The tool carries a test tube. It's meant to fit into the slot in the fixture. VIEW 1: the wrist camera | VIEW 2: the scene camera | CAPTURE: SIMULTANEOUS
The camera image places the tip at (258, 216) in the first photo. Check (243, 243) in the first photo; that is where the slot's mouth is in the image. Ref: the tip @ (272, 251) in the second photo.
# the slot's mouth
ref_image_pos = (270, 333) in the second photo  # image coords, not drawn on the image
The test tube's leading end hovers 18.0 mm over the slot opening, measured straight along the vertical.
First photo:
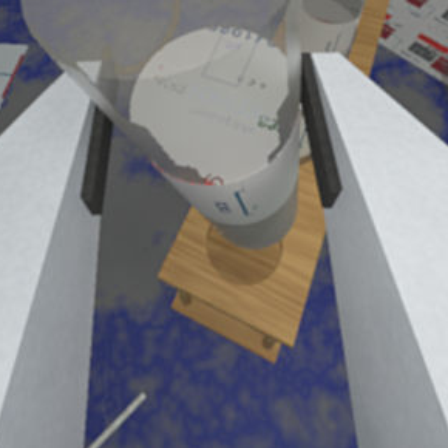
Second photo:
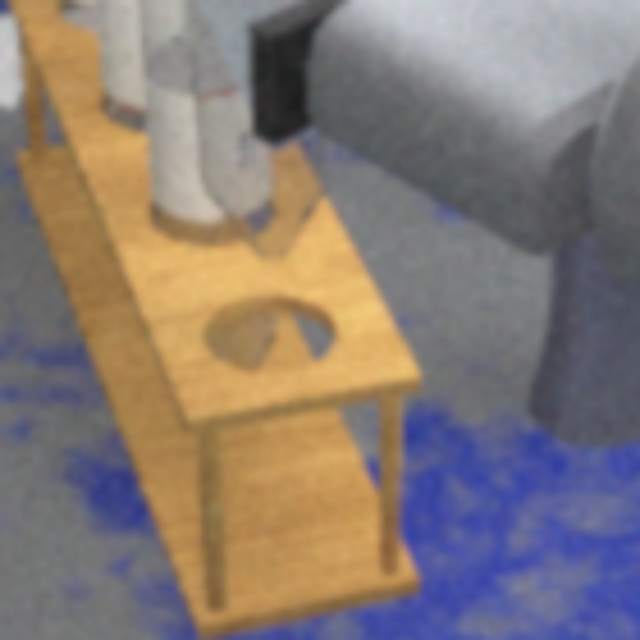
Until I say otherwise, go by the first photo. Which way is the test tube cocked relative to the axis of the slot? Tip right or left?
Right

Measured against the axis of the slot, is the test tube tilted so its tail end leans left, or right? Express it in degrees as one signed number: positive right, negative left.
-7

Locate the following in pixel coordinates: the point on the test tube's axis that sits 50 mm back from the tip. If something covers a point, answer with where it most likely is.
(243, 179)

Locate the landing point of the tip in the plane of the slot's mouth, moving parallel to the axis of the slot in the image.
(254, 232)

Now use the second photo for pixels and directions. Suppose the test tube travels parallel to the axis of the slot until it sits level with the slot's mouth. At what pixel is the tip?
(274, 317)

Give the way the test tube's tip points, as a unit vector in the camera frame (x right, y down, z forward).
[-0.06, 0.64, 0.76]

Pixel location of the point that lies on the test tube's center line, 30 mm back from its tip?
(265, 155)

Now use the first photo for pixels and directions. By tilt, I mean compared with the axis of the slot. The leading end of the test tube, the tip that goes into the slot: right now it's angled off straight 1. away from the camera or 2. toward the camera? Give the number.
1

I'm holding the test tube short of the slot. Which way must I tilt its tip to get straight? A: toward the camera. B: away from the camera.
A

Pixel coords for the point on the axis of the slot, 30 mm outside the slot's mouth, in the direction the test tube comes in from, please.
(248, 215)

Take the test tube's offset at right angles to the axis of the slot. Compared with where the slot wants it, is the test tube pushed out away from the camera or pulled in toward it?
Pushed out

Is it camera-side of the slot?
No.

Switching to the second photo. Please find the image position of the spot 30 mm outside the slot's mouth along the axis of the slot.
(266, 221)

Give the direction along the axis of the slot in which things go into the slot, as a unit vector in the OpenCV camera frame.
[-0.06, 0.79, 0.61]

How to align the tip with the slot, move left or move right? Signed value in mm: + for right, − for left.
-1.0

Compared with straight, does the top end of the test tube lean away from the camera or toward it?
toward
